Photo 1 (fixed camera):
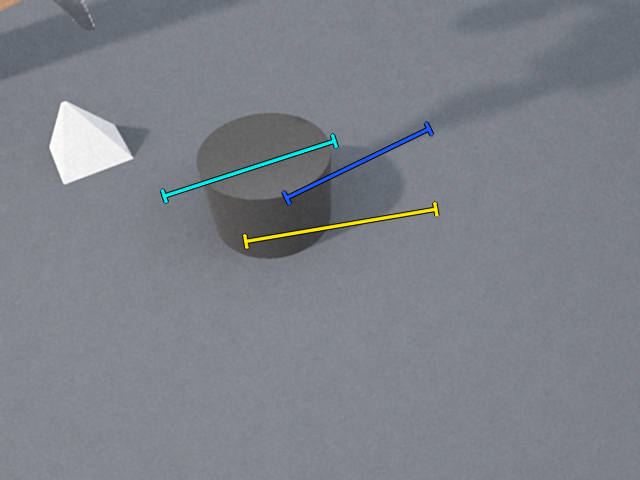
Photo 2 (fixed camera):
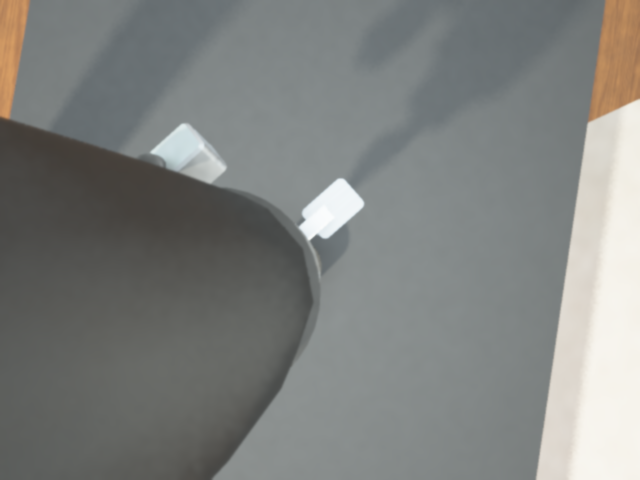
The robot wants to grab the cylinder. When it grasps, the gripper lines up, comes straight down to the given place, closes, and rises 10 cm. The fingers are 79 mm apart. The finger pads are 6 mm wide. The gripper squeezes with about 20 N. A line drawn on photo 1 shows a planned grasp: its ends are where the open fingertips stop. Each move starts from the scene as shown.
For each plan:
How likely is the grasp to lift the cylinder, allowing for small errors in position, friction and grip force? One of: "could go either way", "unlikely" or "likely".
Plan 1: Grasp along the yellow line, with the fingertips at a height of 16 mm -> unlikely
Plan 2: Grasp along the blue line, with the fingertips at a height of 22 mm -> unlikely
